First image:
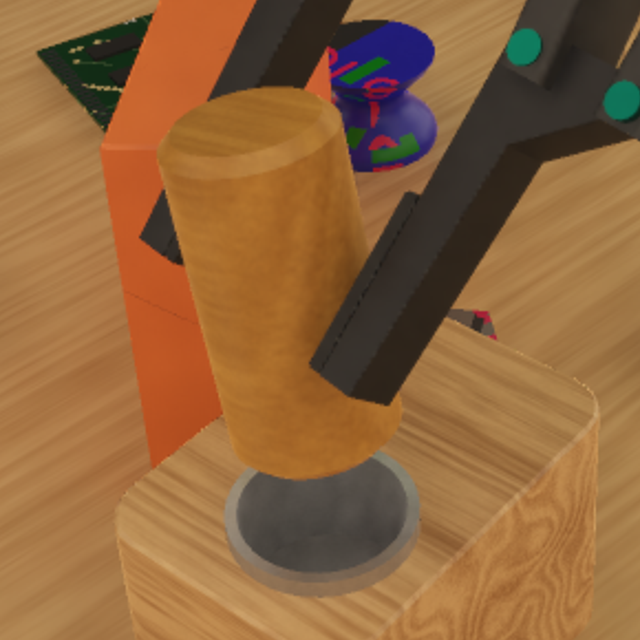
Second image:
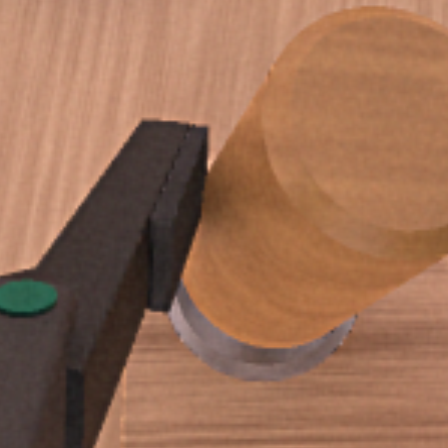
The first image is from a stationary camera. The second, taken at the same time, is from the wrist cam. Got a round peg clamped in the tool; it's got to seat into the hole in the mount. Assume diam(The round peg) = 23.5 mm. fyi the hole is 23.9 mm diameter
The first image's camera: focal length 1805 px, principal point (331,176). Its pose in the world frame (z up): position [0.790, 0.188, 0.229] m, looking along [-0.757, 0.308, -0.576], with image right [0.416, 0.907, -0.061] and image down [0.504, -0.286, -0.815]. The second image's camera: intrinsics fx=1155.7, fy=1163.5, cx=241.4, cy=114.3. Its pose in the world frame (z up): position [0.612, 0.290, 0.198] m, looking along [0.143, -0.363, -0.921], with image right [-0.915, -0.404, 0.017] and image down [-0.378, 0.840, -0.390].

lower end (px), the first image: (319,435)
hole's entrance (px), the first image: (321,508)
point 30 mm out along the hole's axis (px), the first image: (306,343)
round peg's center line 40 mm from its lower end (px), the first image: (257,174)
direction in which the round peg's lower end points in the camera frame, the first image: [0.19, 0.88, 0.43]
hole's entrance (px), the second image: (262,274)
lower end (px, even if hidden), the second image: (268,254)
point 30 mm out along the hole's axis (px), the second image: (272,202)
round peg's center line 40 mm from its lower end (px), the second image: (371,148)
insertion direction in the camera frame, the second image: [-0.02, 0.39, 0.92]
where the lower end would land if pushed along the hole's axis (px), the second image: (264,281)
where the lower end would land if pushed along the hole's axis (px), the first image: (325,503)
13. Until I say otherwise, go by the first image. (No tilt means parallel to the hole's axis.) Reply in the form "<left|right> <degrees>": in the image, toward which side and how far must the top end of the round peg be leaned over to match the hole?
right 6.8
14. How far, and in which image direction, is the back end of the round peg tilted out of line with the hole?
6.8° to the left
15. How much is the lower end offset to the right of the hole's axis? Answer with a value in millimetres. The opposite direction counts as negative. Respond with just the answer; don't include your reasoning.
+0.6
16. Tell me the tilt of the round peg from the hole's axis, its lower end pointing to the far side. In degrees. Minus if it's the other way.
-9.6
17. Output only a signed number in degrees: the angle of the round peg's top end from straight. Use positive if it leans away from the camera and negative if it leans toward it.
9.6
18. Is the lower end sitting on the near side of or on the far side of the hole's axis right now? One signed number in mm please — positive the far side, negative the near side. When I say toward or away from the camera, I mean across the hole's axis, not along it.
+0.9
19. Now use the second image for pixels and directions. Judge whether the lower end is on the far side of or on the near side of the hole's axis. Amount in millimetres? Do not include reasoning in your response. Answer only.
near side, 1.0 mm
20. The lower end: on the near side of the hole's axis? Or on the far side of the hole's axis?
near side
